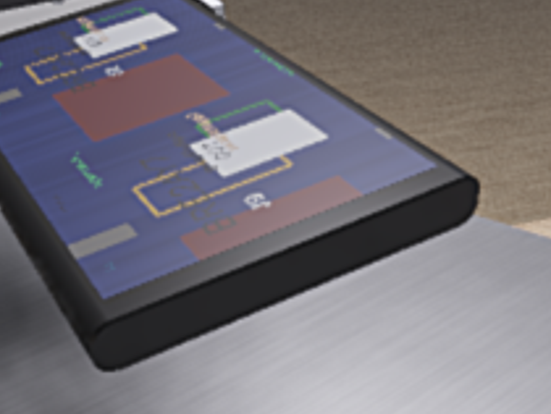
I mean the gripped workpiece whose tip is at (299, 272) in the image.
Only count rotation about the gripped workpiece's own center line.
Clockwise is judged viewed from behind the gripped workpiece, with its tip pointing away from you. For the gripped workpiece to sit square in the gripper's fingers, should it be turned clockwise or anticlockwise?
anticlockwise
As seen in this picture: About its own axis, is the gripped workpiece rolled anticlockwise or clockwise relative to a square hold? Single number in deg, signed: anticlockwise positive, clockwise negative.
5
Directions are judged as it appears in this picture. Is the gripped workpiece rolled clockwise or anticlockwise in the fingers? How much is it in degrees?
5 degrees anticlockwise
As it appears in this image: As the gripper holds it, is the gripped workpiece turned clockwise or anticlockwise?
anticlockwise
